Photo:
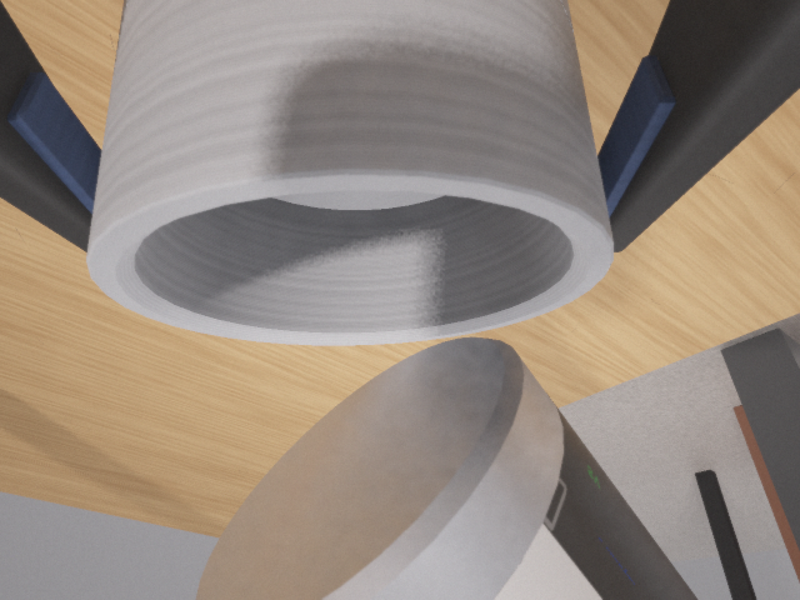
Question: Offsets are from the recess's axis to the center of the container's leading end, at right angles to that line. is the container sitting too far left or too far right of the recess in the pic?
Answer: too far left
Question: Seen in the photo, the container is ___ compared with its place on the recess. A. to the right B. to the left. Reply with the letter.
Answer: B
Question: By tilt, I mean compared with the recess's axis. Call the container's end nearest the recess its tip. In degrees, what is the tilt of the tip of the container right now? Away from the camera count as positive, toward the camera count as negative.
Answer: -25°
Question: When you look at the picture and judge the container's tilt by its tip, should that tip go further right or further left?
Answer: The tip should go further right.
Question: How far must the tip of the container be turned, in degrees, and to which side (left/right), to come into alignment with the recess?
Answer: 36 degrees, right
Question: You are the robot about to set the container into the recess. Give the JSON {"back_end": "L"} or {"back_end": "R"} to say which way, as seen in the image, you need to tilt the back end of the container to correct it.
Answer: {"back_end": "L"}
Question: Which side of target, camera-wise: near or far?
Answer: Far.
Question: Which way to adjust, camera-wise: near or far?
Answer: Near.
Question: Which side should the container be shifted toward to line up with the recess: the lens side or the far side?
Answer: the lens side
